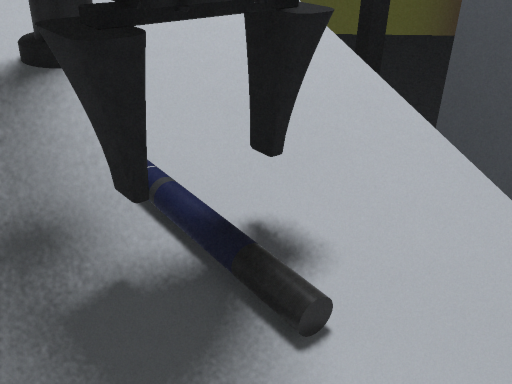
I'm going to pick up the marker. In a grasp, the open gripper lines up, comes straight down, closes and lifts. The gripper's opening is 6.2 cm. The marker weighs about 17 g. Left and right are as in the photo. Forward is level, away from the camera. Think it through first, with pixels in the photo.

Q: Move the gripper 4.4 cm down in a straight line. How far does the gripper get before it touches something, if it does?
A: Path of the gripper's tip: (205, 170) to (207, 256)
Height above the table: 3.5 cm to -0.9 cm
After 3.7 cm, a finger hits the table at (265, 224).
Answer: About 3.7 cm
